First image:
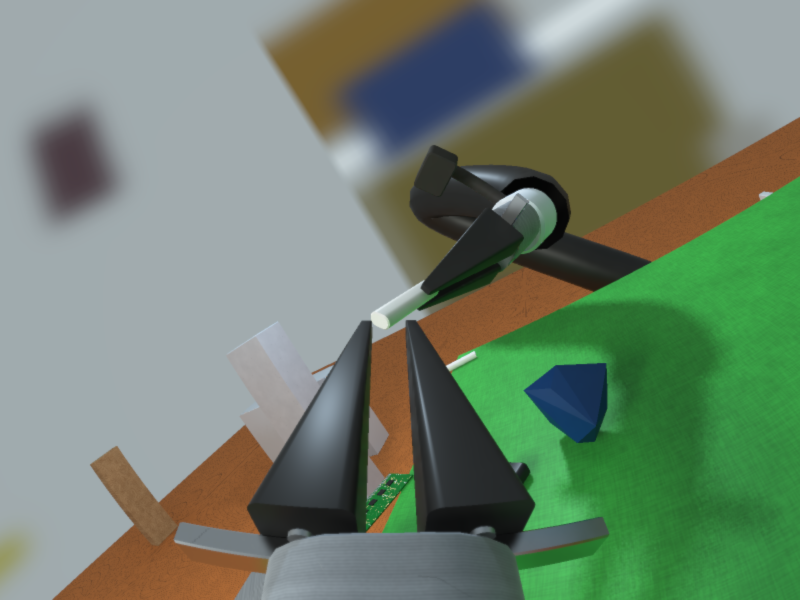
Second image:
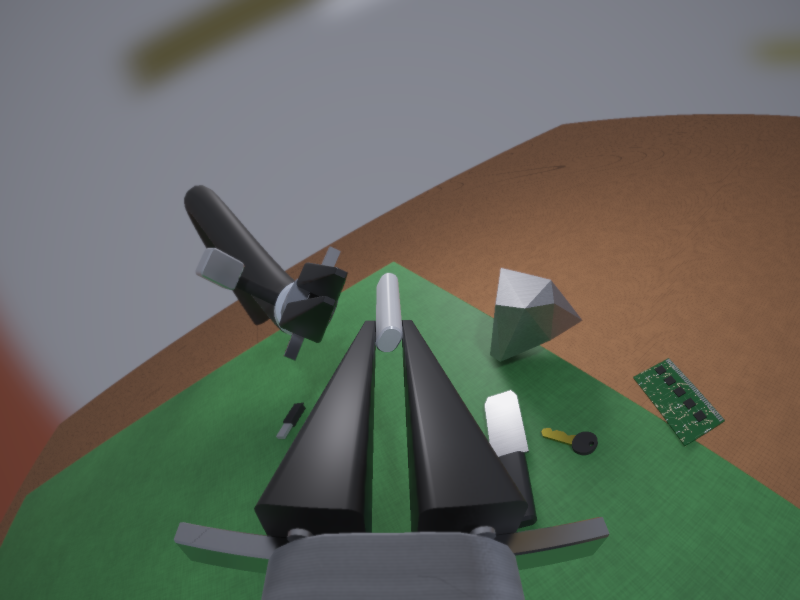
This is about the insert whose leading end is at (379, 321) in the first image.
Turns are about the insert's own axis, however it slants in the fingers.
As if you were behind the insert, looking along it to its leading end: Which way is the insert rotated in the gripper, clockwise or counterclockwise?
Clockwise

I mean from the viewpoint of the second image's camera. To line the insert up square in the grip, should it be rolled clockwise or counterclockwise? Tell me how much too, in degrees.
Counterclockwise, 26°

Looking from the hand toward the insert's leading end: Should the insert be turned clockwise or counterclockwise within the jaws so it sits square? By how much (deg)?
Counterclockwise, 26°
